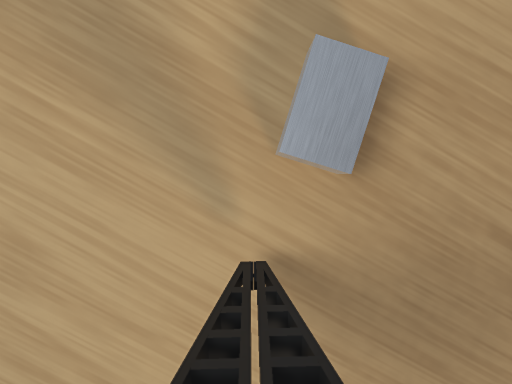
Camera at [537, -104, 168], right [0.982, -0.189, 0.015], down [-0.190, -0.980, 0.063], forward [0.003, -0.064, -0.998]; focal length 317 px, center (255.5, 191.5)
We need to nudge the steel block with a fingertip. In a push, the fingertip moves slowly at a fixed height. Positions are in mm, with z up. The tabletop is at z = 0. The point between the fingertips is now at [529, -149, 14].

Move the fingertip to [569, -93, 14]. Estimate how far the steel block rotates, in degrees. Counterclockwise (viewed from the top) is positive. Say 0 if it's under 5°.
0

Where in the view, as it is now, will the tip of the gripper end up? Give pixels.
[311, 136]
